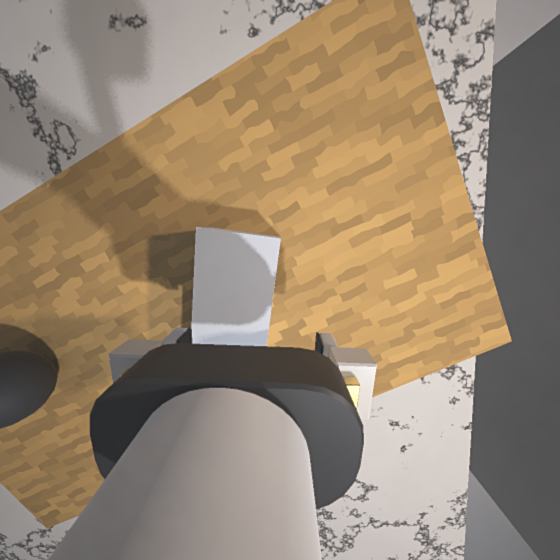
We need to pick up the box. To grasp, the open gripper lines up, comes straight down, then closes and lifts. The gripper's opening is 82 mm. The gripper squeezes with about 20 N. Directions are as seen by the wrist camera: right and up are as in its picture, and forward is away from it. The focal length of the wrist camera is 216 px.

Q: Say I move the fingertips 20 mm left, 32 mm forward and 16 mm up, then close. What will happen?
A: It's held firmly, and lifts cleanly.
